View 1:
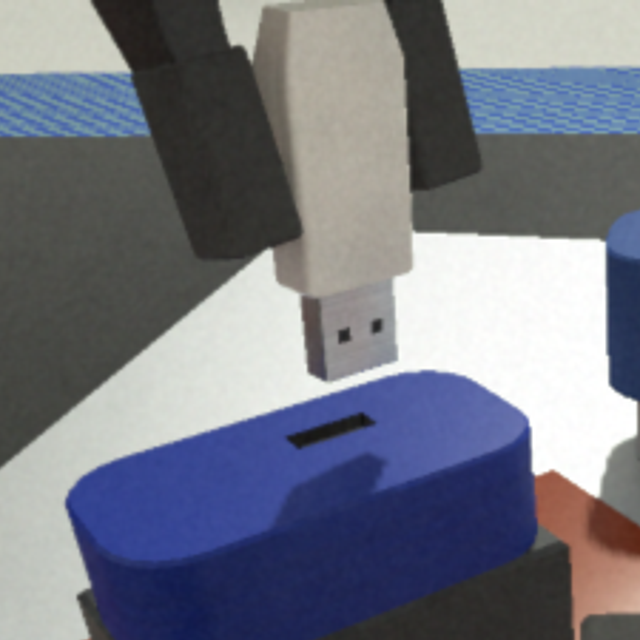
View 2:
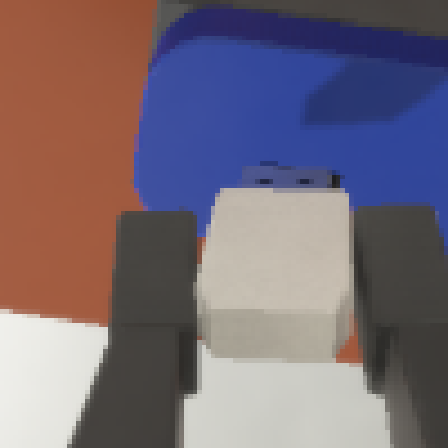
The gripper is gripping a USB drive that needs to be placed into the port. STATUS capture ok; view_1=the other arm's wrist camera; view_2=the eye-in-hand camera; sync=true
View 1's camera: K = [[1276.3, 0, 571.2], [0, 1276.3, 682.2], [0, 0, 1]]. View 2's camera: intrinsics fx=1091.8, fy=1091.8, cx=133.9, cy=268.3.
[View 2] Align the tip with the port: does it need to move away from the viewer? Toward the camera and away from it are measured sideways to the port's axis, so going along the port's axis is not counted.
Yes

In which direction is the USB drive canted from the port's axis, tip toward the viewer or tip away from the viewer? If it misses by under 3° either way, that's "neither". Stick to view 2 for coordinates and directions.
neither

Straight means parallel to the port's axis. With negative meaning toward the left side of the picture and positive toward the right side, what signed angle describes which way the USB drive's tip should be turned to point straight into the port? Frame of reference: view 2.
-4°

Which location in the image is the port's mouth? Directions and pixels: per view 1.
(331, 430)

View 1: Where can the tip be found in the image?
(353, 367)

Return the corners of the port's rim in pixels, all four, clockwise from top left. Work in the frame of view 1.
(283, 437), (362, 412), (378, 423), (298, 449)

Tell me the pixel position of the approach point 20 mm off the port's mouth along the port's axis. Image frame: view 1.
(307, 290)

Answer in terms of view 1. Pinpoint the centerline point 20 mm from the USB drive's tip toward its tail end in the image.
(341, 214)

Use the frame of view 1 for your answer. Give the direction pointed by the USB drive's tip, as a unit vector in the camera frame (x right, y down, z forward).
[-0.02, 0.81, 0.58]

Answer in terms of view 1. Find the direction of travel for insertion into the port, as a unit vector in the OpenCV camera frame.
[0.04, 0.79, 0.61]

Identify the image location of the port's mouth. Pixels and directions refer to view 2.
(298, 182)

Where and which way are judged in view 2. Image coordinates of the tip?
(285, 181)

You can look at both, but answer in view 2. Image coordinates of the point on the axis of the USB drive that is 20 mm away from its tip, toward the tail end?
(280, 241)

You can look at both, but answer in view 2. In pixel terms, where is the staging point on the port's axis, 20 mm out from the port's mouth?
(305, 241)

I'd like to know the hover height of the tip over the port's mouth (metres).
0.0098

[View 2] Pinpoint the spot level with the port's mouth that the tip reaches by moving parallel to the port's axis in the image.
(283, 155)

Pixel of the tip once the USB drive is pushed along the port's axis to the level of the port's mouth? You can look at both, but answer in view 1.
(363, 434)
